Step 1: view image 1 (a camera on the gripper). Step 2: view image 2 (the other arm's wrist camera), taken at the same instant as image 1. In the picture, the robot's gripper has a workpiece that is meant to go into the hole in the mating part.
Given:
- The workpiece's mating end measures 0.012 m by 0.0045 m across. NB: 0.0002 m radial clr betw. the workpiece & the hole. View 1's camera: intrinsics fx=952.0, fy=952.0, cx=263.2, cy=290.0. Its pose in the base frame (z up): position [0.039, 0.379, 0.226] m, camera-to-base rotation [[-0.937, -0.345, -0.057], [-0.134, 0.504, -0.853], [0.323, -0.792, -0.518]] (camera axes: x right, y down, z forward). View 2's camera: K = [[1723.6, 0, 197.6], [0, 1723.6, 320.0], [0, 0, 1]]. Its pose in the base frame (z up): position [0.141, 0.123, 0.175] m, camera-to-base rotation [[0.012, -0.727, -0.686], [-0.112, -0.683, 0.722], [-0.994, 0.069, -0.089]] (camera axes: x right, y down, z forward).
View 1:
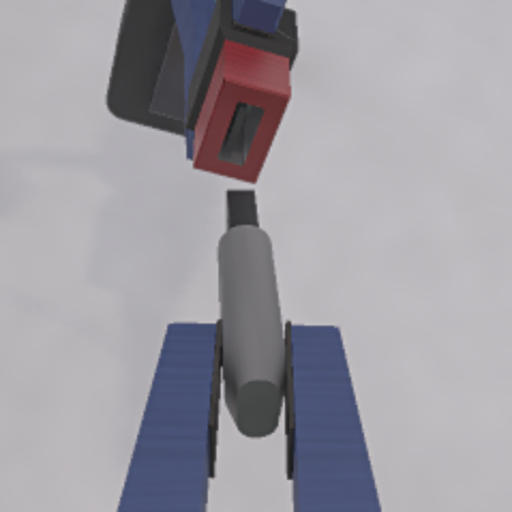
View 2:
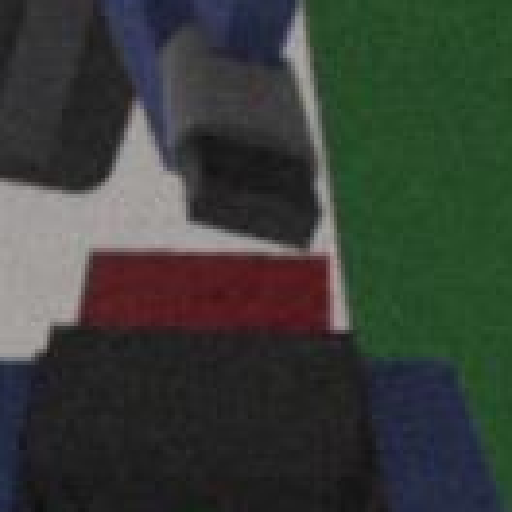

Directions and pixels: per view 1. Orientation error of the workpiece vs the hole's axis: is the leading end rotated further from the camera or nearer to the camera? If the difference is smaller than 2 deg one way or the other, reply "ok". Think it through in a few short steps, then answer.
Leading end at [240, 220]
30 mm back along its center line: [251, 343]
If it were straight, that would be at [240, 357]
The difference has a component of 13.0 px nearer to the camera
At about 5.05 px/mm, that's 13.0 / 5.05 = 2.6 mm
Its rear end leans asin(2.6 / 30) = 5° that way, so its leading end points further from the camera
Final answer: Further
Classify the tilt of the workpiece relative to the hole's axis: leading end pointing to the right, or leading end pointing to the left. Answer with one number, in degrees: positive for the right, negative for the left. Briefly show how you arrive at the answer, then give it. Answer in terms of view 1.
Leading end at [240, 220]
30 mm back along its center line: [251, 343]
If it were straight, that would be at [240, 357]
The difference has a component of 11.7 px to the right
At about 7.32 px/mm, that's 11.7 / 7.32 = 1.6 mm
Its rear end leans asin(1.6 / 30) = 3° that way, so its leading end points to the left
Final answer: -3
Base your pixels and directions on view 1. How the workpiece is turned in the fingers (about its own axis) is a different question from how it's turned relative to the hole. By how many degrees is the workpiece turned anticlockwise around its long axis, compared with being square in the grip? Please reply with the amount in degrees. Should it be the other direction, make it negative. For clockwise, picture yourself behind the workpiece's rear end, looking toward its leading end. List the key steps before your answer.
Across its leading end, its midline runs from [226, 221] to [254, 220]
Square in the fingers, that would run from [226, 221] to [254, 220]
So it's rolled about 0°
Final answer: 0
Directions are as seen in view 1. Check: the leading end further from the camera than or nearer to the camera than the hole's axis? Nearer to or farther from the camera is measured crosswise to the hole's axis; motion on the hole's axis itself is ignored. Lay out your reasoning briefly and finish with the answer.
View 1: leading end at [240, 220], hole at [240, 134]
View 2: leading end at [255, 217], hole at [209, 312]
Let g be the gap along the axis, d the offset away from view 1's camera, and s the offset to the right in view 1
s ≈ 0.0 mm
In view 1 it looks 13.7 mm out along the axis: 0.55 g + 0.83 d = 13.7
In view 2 it looks 9.0 mm out along the axis: 0.52 g - 0.21 d - 0.83 s = 9.0
Solving: g = 18.9 mm, d = 4.0 mm
Final answer: Further
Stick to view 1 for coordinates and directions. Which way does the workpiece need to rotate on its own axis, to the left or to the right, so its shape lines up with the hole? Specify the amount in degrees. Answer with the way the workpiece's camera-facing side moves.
17 deg right
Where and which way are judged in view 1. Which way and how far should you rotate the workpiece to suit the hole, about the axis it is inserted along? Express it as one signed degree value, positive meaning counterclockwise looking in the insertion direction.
-17°
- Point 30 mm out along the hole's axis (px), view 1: [240, 247]
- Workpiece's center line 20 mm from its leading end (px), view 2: [238, 130]
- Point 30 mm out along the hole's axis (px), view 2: [220, 153]
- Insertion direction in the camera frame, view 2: [-0.04, 0.52, -0.85]
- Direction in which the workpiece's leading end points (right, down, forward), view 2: [0.06, 0.50, -0.87]
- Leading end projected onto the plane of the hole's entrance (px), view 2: [252, 324]
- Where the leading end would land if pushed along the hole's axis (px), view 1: [240, 152]
